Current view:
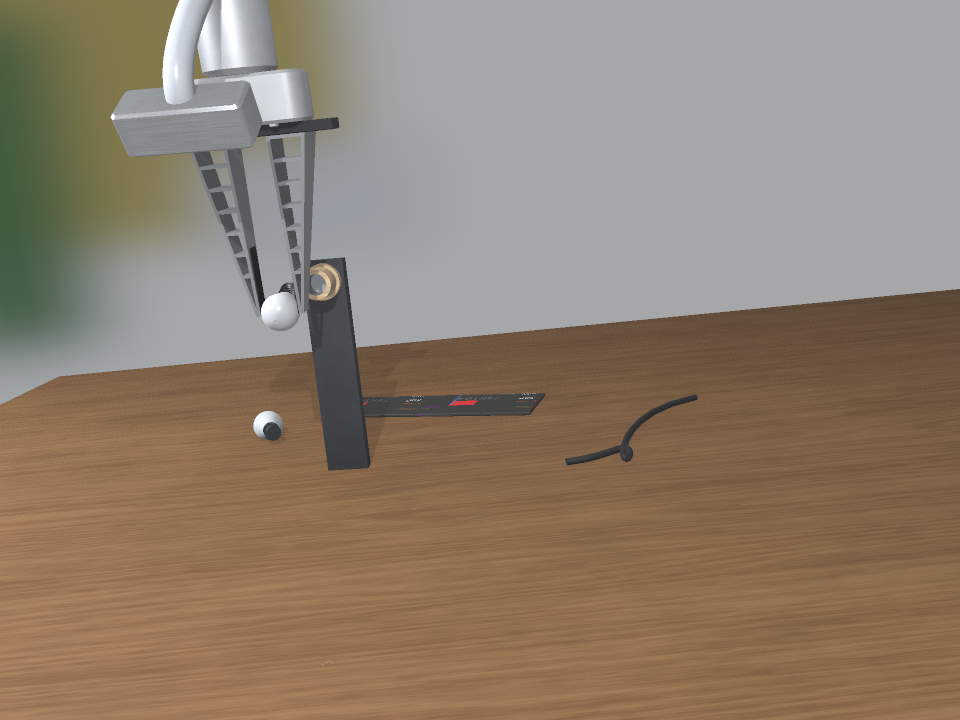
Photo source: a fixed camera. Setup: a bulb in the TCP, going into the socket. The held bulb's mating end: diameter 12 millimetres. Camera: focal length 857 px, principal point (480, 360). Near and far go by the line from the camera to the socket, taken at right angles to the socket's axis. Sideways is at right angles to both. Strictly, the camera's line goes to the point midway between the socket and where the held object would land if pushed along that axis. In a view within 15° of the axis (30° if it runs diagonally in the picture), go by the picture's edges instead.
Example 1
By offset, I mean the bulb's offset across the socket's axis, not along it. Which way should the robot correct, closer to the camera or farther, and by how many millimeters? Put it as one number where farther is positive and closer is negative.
-14.7 mm
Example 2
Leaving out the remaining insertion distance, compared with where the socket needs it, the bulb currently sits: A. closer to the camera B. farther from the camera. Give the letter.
B
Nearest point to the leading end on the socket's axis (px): (313, 285)
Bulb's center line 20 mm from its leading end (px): (282, 307)
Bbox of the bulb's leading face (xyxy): [280, 282, 299, 298]
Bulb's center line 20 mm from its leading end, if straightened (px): (279, 294)
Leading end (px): (290, 290)
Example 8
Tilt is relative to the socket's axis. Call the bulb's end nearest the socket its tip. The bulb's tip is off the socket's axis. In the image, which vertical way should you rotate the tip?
Down
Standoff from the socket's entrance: 0.0041 m
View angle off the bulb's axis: 33 deg
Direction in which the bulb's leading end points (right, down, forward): [0.04, -0.57, 0.82]
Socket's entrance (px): (315, 284)
